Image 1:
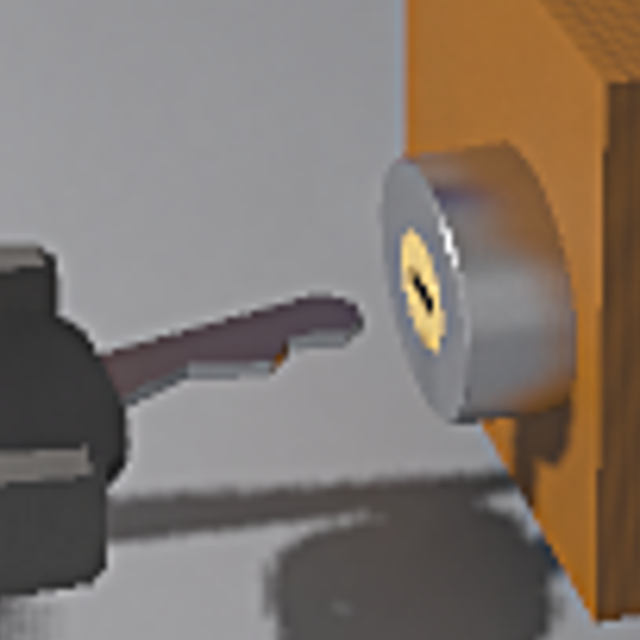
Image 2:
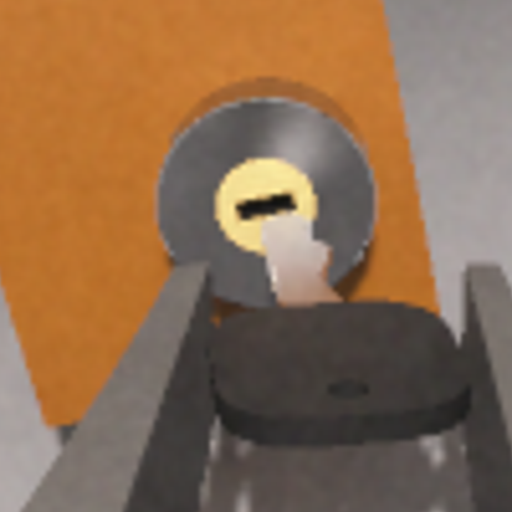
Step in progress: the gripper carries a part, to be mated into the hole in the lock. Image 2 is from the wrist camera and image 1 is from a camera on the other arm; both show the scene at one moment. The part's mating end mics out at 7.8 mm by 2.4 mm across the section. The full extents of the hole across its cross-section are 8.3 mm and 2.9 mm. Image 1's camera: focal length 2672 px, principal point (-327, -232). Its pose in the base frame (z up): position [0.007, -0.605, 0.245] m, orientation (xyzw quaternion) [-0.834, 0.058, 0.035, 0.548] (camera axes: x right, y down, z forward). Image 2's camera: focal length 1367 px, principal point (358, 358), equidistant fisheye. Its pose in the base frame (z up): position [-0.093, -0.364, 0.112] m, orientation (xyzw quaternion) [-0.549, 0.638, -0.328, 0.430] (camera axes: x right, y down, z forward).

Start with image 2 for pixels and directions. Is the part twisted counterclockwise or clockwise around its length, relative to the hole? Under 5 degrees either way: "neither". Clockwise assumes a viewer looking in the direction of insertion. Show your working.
Across its leading end, its midline runs from (278, 222) to (296, 221)
Matched to the hole, that would run from (278, 223) to (295, 219)
So it's rolled about 11° clockwise
Final answer: clockwise
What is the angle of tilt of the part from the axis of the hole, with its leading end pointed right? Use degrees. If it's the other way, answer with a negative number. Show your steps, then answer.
Leading end at (287, 221)
50 mm back along its center line: (346, 397)
If it were straight, that would be at (285, 383)
The difference has a component of 61.2 px right
At about 9.98 px/mm, that's 61.2 / 9.98 = 6.1 mm
Its back end leans asin(6.1 / 50) = 7° that way, so its leading end points left
Final answer: -7
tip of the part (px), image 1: (358, 316)
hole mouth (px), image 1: (422, 290)
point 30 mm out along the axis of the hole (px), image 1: (170, 327)
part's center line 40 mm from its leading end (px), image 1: (31, 407)
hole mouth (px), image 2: (265, 206)
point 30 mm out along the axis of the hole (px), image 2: (261, 284)
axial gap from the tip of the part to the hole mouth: 8.6 mm
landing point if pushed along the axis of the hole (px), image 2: (287, 202)
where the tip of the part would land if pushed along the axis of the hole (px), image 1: (430, 305)
